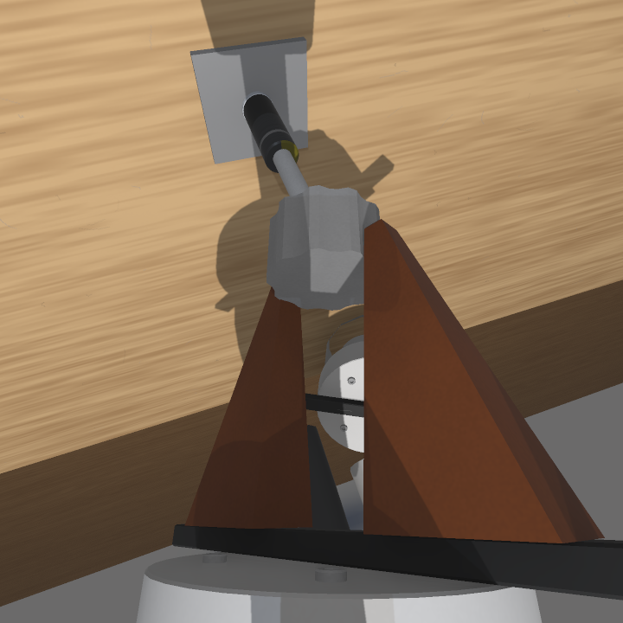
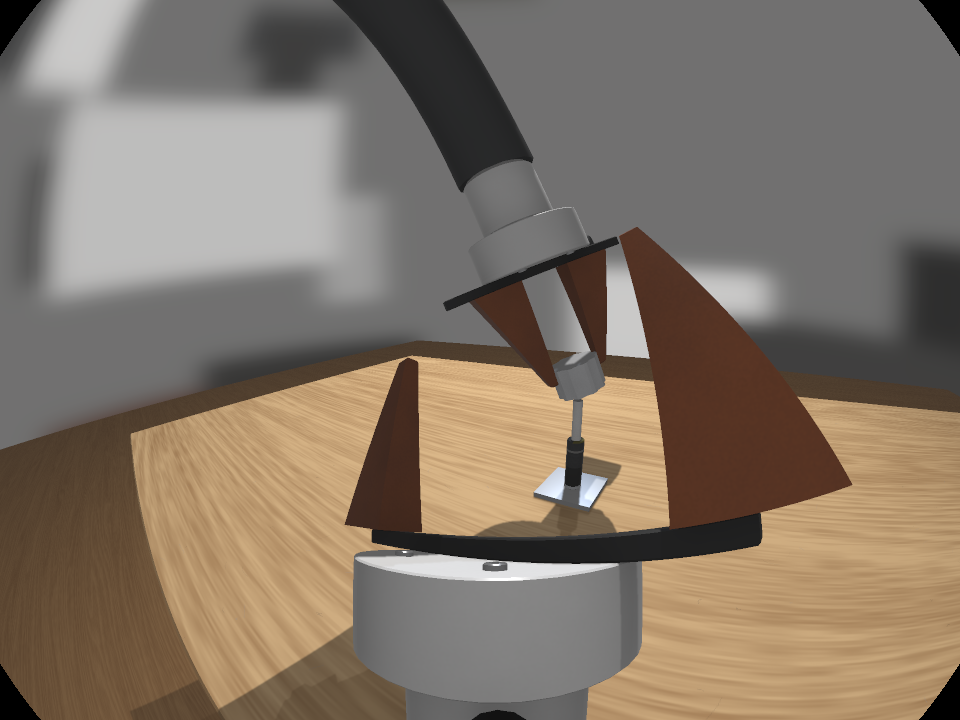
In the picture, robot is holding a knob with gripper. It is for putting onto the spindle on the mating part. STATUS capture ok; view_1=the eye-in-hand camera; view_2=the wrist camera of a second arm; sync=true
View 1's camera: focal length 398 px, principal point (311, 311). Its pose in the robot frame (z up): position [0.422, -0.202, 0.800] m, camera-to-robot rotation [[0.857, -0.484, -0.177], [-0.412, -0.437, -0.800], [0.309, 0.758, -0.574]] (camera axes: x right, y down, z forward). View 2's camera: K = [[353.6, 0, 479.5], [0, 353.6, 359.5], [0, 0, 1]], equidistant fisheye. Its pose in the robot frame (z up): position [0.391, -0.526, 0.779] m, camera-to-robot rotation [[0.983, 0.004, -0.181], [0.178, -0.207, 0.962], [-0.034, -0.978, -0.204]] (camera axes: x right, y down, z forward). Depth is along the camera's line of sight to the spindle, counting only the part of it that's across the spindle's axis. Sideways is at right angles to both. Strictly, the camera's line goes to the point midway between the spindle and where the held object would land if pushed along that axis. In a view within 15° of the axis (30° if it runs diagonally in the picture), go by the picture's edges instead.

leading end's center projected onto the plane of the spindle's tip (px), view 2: (581, 401)
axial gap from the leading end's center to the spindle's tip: 8.8 mm
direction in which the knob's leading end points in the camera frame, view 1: [0.00, -0.89, 0.45]
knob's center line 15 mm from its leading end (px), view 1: (326, 265)
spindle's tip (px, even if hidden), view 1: (307, 208)
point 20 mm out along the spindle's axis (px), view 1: (328, 249)
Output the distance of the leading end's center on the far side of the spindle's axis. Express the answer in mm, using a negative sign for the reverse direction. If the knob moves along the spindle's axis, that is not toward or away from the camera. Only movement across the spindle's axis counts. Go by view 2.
-1.8
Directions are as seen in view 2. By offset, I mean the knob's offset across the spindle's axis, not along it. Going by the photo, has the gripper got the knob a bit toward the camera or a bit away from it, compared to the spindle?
A bit toward the camera, 1.8 mm.
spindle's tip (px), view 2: (578, 400)
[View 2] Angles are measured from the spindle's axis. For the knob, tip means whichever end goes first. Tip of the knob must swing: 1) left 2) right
1
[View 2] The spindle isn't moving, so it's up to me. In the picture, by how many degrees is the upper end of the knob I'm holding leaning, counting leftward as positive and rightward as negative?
20.4°
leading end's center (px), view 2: (582, 389)
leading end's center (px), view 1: (325, 225)
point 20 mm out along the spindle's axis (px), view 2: (579, 372)
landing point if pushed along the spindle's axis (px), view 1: (316, 208)
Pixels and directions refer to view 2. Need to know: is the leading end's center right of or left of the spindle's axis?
right
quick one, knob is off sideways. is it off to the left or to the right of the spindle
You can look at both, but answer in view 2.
to the right
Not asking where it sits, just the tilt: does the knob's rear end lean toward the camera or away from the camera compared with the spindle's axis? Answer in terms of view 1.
away
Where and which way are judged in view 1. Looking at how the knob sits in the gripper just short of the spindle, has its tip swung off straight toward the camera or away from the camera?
Its tip has swung 3.2° toward the camera.
